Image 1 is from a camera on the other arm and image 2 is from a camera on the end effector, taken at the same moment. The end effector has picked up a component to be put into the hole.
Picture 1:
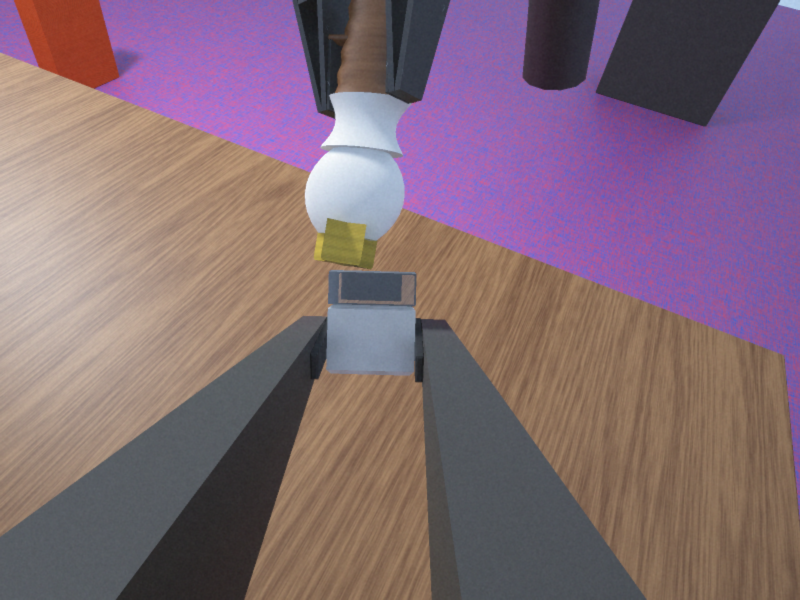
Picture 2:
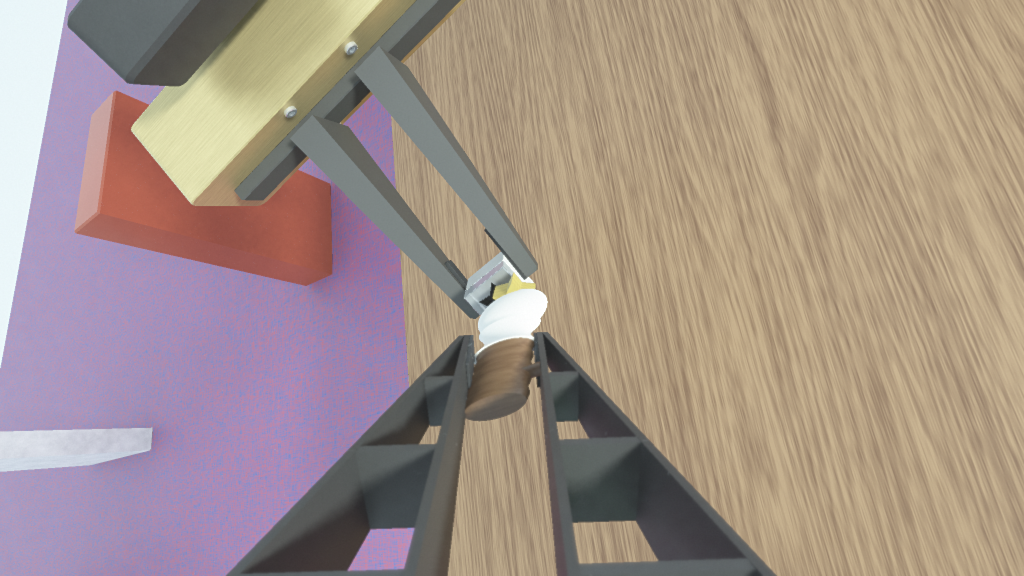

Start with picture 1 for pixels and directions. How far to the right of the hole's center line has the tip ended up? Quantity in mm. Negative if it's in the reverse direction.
-8.2

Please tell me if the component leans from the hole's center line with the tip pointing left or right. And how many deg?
Left, 8°

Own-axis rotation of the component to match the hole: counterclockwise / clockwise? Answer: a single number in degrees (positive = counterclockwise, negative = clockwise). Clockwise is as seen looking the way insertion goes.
16

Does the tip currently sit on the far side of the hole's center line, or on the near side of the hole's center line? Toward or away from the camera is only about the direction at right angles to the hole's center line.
Far side

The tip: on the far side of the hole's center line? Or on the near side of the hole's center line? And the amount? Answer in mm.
Far side, 0.9 mm
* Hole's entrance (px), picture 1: [375, 272]
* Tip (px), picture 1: [342, 264]
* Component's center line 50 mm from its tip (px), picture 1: [375, 67]
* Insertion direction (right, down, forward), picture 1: [-0.03, 1.00, 0.00]
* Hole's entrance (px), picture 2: [499, 300]
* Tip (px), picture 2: [516, 290]
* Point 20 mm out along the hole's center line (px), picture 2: [498, 322]
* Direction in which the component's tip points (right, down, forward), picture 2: [0.09, -0.46, 0.88]
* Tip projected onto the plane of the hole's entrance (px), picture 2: [516, 288]
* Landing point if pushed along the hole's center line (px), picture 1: [342, 271]

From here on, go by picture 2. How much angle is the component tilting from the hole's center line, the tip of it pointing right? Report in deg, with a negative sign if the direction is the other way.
5

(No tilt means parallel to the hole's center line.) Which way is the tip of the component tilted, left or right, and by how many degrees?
Right, 5 degrees
